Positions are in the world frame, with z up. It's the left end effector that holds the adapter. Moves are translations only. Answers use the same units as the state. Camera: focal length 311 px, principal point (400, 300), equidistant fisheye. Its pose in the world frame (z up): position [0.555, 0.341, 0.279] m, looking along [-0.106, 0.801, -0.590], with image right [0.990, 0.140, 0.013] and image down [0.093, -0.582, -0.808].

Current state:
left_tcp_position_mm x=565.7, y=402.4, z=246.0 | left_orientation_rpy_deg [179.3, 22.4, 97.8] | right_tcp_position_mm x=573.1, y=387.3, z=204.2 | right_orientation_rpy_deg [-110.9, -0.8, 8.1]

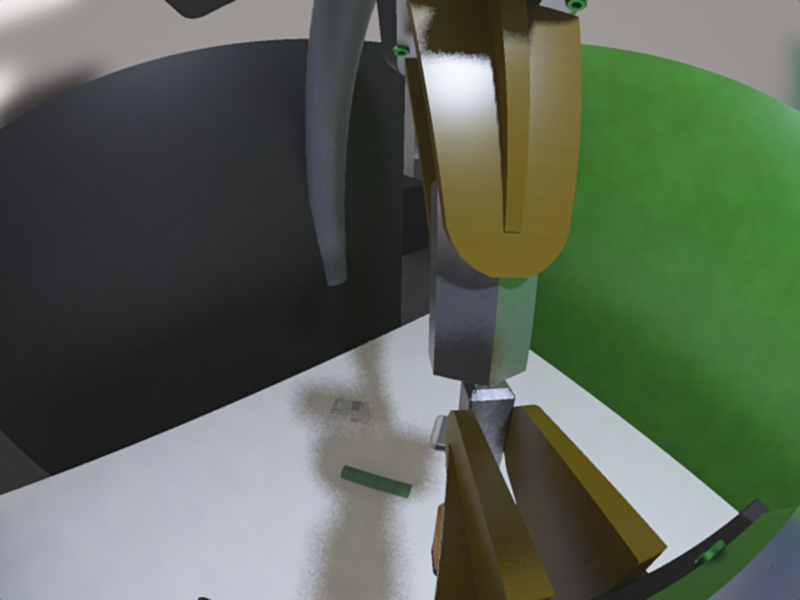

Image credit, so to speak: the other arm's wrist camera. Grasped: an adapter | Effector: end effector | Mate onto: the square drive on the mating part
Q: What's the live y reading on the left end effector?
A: 402.4

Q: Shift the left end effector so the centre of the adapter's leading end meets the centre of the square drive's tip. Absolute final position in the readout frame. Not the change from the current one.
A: x=571.0, y=403.9, z=237.6

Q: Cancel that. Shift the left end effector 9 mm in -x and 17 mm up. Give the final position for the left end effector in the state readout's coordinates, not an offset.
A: x=556.7, y=402.4, z=263.0
